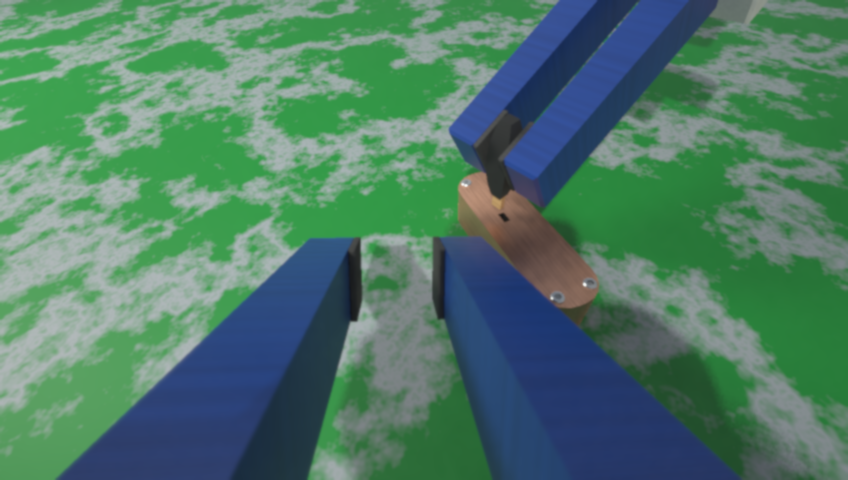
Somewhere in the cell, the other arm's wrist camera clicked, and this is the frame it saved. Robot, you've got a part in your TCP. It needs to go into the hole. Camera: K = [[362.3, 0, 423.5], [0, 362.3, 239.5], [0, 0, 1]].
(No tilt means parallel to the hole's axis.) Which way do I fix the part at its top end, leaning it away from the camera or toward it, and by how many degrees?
Away from the camera, 3°
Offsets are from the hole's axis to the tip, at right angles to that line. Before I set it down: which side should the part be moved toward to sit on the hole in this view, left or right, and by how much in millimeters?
Right, 3.3 millimeters
